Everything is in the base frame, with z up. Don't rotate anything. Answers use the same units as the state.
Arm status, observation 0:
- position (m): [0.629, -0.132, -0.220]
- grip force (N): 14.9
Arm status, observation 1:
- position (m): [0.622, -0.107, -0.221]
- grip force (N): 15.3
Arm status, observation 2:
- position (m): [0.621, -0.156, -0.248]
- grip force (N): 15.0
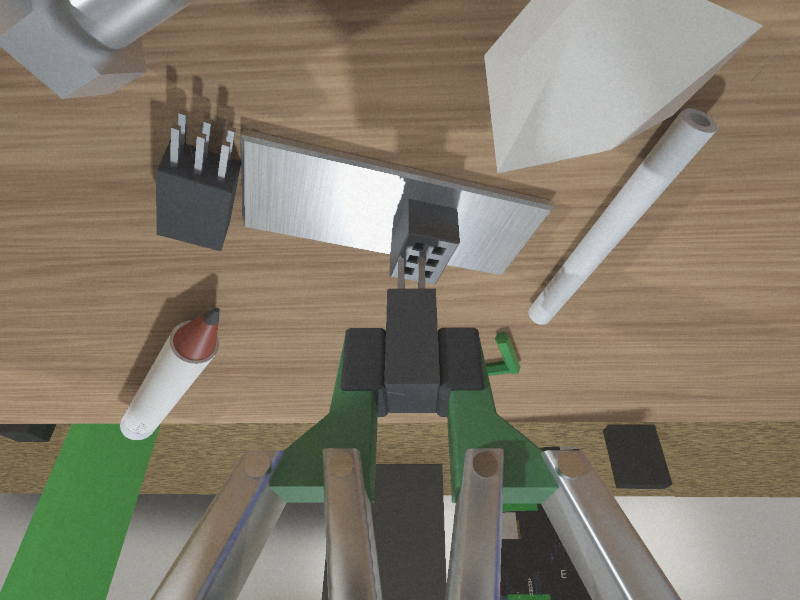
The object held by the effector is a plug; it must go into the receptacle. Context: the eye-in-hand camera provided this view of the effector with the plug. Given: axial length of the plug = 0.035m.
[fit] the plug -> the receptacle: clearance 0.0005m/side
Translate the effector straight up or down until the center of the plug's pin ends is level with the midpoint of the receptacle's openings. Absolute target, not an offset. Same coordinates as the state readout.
[0.621, -0.156, -0.251]
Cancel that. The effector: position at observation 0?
[0.629, -0.132, -0.220]
